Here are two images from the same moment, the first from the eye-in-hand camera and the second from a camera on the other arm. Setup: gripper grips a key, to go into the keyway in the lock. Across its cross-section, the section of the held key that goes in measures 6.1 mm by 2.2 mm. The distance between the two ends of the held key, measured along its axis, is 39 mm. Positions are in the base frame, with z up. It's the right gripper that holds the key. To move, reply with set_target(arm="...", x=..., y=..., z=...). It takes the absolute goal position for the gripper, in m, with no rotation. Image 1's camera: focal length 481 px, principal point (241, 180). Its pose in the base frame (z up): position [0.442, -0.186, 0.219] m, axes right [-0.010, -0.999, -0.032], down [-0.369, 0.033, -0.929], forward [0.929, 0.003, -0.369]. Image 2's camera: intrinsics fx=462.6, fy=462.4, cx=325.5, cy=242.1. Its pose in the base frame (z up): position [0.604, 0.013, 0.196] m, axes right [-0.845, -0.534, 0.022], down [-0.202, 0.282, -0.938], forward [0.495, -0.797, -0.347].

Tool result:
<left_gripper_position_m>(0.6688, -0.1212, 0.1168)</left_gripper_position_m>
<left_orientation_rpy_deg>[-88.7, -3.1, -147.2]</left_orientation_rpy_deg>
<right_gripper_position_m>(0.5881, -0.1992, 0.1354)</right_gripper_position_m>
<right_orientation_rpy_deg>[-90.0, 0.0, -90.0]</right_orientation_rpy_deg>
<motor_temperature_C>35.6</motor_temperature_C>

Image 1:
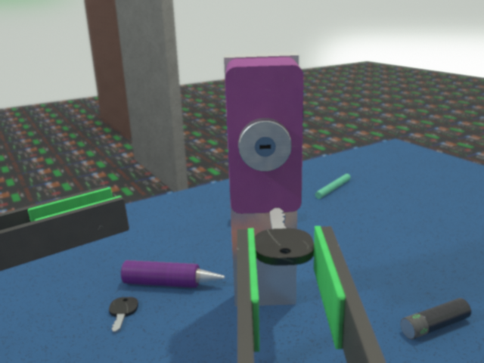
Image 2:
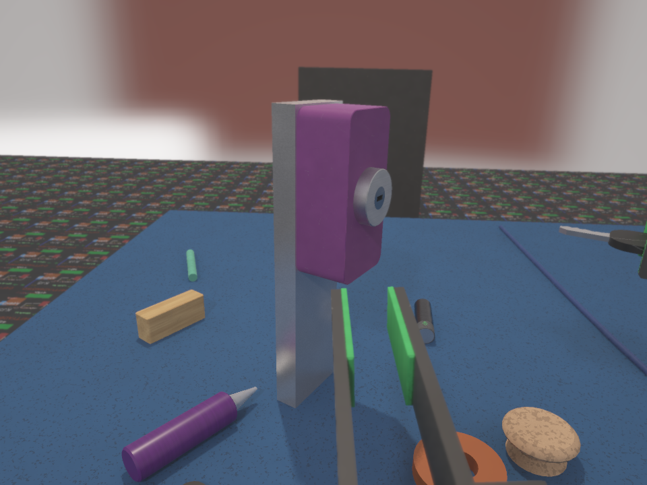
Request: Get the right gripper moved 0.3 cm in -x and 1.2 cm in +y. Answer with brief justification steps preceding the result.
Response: Now at (0.5881, -0.1992, 0.1354)
Move by (-0.0030, 0.0120, 0.0000)
x: 0.5881 - 0.0030 = 0.5851
y: -0.1992 + 0.0120 = -0.1872
z: 0.1354 + 0.0000 = 0.1354
So: set_target(arm="right", x=0.5851, y=-0.1872, z=0.1354)

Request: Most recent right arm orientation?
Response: [-90.0, 0.0, -90.0]
